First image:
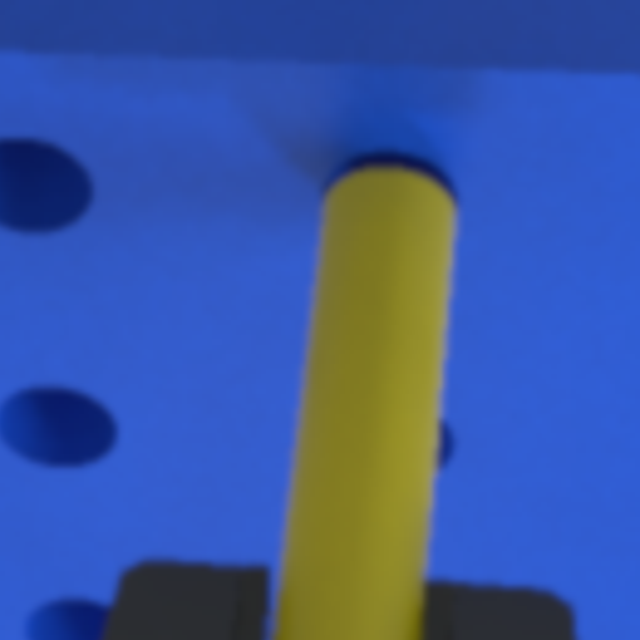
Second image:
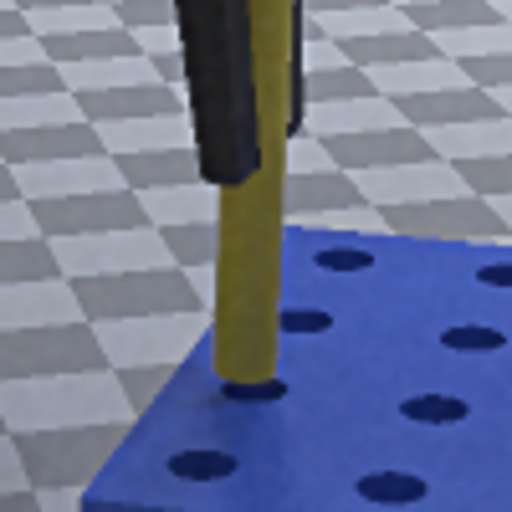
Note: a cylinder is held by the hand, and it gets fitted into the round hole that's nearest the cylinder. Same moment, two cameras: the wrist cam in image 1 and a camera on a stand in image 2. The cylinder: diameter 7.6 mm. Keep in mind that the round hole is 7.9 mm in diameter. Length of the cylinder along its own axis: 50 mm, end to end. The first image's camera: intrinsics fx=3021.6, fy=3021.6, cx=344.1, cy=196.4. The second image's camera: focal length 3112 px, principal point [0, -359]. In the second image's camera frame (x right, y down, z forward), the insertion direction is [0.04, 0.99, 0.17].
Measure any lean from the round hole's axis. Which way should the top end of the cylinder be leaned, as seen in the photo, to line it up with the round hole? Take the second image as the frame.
Left
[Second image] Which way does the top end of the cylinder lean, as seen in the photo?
Right
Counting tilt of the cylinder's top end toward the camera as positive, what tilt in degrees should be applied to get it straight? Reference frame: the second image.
-2°
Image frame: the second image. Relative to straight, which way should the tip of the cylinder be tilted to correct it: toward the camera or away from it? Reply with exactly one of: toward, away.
toward
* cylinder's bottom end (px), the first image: [389, 213]
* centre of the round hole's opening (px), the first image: [390, 200]
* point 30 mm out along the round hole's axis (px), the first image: [355, 611]
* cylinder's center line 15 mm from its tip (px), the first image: [368, 421]
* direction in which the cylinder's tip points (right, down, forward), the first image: [0.09, -0.74, 0.66]
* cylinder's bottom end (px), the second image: [244, 369]
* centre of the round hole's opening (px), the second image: [254, 389]
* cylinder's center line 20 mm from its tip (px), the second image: [251, 207]
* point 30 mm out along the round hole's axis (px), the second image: [248, 142]
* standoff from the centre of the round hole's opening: 2.3 mm
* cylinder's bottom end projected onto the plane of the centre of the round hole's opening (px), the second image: [245, 387]
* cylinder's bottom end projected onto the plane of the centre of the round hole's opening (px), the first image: [391, 185]
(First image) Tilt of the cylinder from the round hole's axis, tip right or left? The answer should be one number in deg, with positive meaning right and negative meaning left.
1
